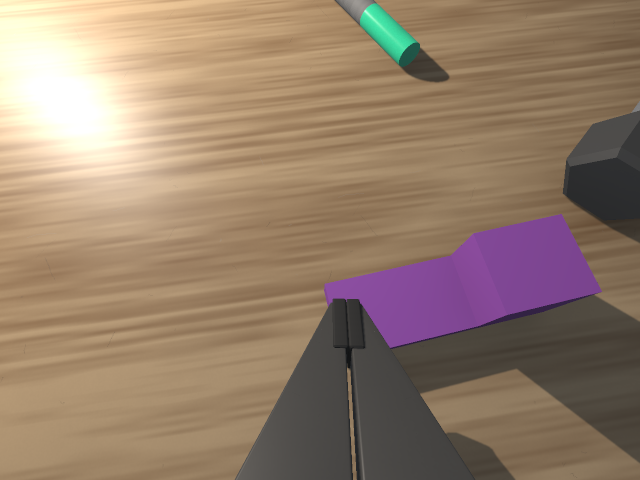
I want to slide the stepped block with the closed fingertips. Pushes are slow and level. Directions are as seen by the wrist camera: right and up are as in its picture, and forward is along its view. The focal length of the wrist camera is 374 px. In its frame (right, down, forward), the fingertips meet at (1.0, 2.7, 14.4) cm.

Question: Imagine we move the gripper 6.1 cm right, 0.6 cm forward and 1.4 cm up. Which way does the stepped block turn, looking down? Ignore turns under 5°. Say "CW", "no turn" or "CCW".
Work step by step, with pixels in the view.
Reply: The push goes from (345, 309) to (495, 270).
In the view, it goes mostly right.
The center of mass is at (471, 287). Projected to the push's height, it's at (489, 274).
The push's line passes through the center of mass.
Pushing right, through the center of mass, slides it with almost no turn.
Answer: no turn
